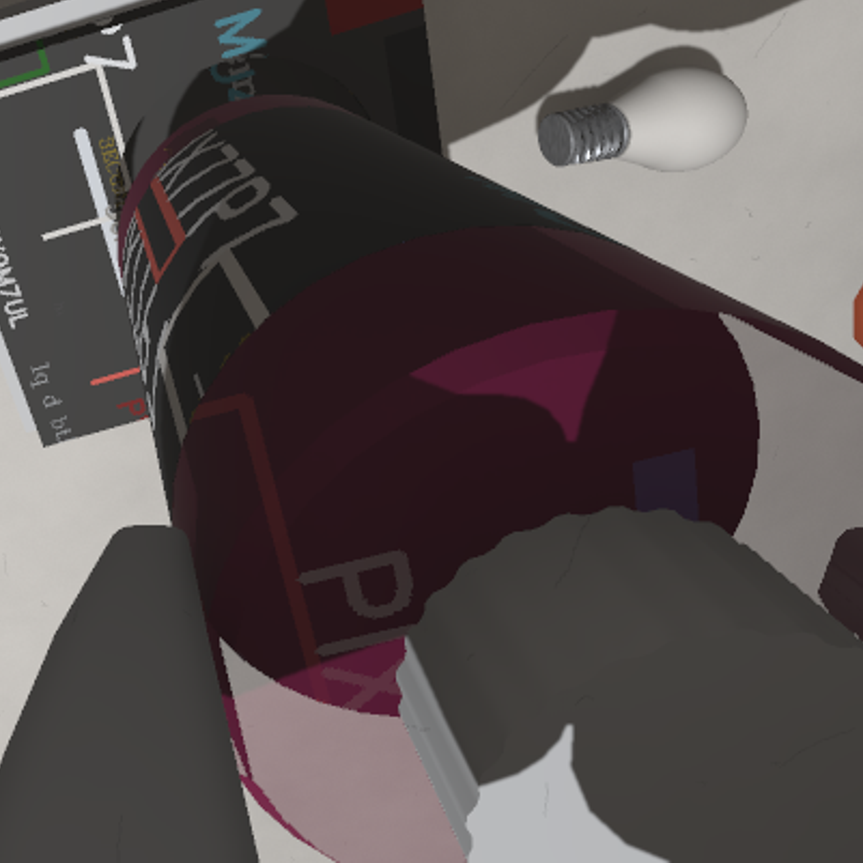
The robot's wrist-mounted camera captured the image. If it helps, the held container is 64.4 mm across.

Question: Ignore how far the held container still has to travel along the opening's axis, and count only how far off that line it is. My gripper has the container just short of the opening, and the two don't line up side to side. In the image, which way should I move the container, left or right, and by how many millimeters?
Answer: Right, 4 mm

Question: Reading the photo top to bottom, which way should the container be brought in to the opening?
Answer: Toward the top

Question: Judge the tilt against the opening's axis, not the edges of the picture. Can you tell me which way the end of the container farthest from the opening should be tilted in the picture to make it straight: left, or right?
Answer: Right

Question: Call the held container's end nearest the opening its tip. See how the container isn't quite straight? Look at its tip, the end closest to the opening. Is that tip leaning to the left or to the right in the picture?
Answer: Right

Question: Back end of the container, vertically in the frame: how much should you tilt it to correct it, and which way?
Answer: 2°, down

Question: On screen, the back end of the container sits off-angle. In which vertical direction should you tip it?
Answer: Down
